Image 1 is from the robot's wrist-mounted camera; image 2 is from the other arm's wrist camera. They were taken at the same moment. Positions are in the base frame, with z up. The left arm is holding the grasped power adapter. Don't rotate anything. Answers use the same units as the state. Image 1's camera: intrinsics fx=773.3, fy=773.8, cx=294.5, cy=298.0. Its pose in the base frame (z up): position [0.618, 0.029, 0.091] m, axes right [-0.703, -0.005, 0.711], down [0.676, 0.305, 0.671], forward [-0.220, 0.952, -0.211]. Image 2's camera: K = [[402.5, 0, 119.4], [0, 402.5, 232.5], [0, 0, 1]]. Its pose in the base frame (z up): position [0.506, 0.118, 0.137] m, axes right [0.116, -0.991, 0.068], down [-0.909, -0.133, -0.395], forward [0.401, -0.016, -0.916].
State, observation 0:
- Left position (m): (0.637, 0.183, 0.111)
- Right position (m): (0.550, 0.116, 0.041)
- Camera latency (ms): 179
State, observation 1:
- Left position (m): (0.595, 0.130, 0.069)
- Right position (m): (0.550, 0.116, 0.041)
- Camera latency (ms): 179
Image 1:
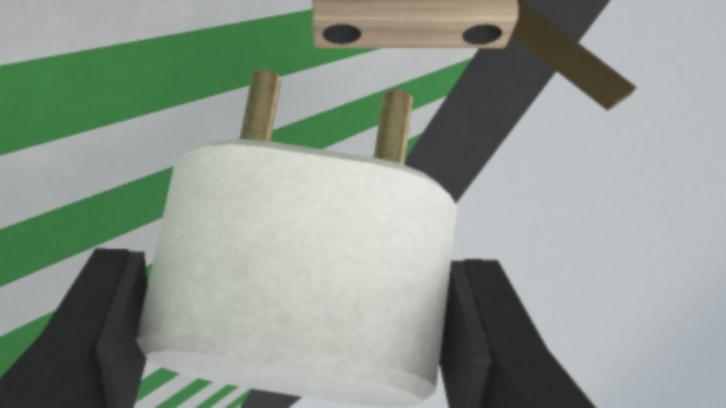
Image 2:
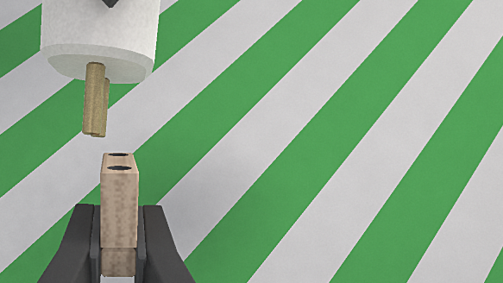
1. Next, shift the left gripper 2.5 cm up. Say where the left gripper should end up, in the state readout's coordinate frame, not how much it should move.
(0.595, 0.130, 0.094)

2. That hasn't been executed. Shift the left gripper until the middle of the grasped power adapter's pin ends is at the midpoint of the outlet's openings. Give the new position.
(0.585, 0.123, 0.074)

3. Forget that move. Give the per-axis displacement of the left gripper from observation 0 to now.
(-0.042, -0.053, -0.042)
